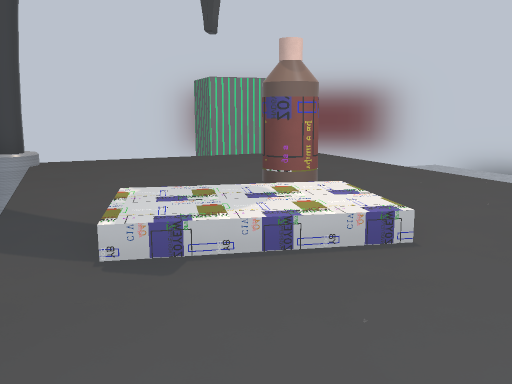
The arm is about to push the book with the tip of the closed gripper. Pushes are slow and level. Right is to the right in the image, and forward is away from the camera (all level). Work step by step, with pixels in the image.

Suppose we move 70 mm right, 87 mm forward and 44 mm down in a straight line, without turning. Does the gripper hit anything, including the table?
Path of the gripper's tip: (210, 33) to (279, 85)
Height above the table: 157 mm to 114 mm
After 105 mm, a finger hits the bottle at (276, 78).
Answer: Yes
